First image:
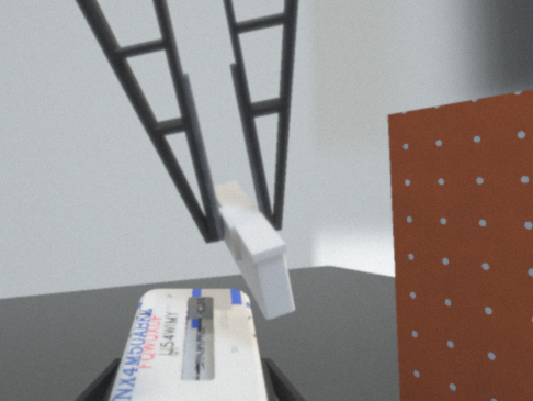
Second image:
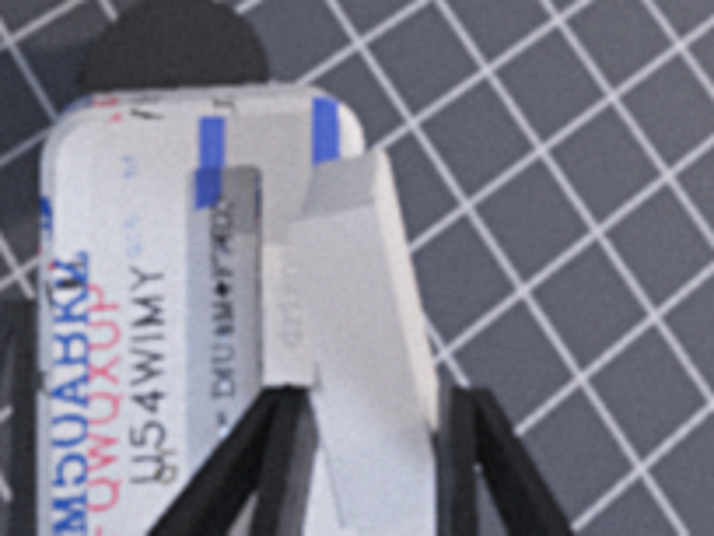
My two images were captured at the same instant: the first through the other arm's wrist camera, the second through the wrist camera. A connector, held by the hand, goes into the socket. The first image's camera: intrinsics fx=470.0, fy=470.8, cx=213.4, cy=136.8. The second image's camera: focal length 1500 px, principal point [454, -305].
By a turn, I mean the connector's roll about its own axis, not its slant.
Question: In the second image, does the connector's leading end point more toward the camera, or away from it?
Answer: Away
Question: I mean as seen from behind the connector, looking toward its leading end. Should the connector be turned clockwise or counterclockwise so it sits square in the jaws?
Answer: Clockwise
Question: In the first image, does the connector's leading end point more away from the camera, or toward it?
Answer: Away
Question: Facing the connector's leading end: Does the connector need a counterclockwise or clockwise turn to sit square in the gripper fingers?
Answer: Counterclockwise
